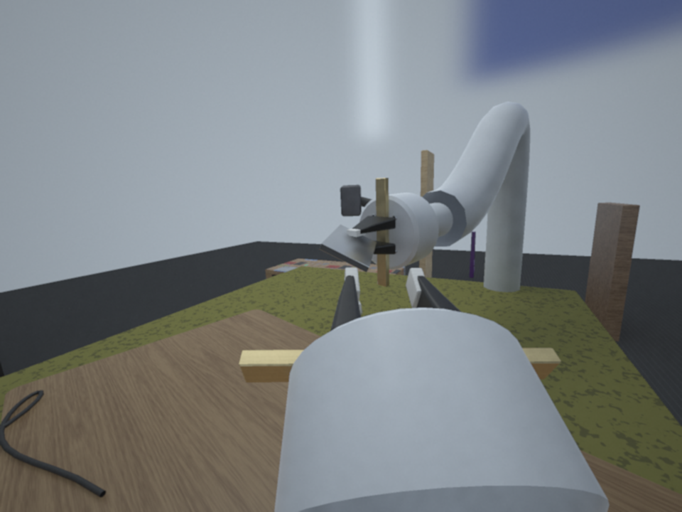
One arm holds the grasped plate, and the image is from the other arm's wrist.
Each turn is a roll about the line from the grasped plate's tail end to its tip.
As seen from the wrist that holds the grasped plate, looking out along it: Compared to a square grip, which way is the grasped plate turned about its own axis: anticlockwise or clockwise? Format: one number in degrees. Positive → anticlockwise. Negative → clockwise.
28

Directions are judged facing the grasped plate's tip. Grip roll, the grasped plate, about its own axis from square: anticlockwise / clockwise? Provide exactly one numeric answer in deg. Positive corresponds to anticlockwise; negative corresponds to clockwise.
-28
